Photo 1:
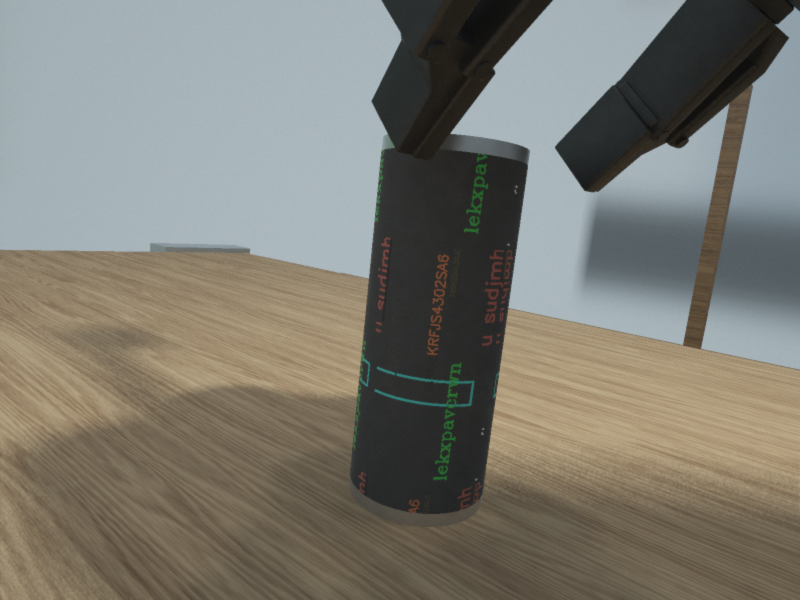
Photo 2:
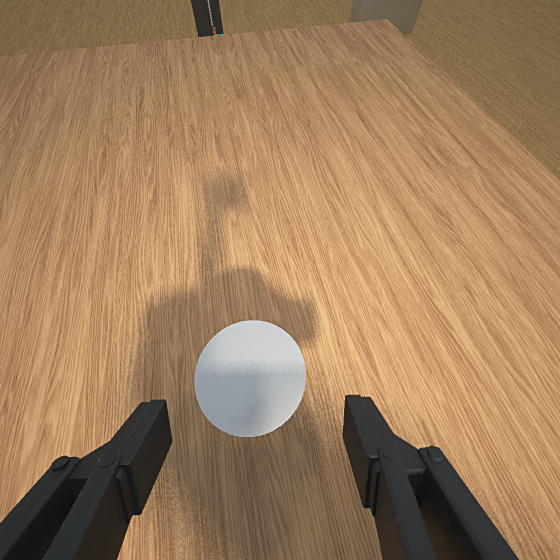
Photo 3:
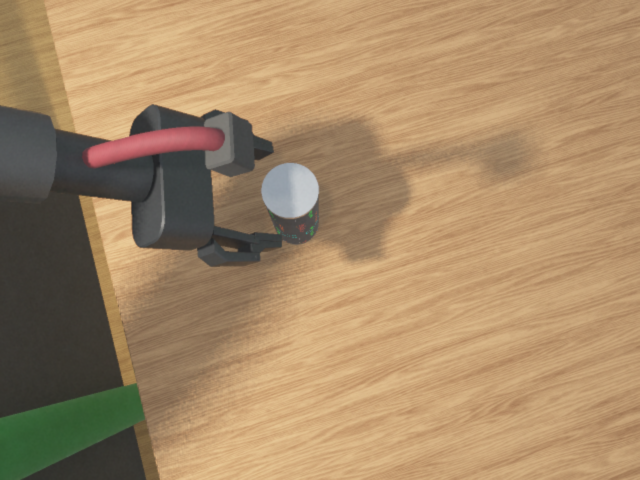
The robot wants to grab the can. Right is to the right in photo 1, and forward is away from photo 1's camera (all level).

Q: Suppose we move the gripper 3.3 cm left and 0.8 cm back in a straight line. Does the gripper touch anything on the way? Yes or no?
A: Yes
